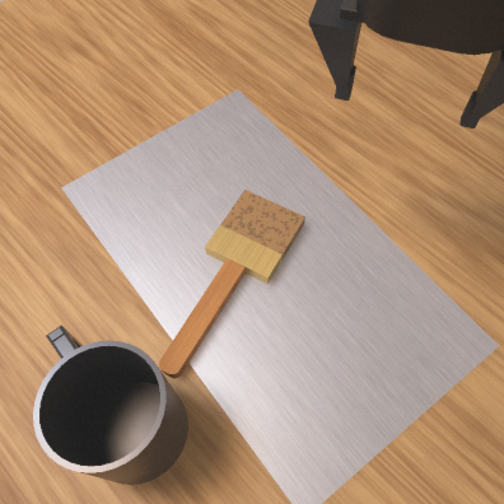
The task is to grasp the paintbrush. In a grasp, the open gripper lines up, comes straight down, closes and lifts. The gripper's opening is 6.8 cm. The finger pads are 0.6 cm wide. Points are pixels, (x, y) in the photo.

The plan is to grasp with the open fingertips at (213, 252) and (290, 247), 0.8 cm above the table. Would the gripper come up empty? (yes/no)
yes
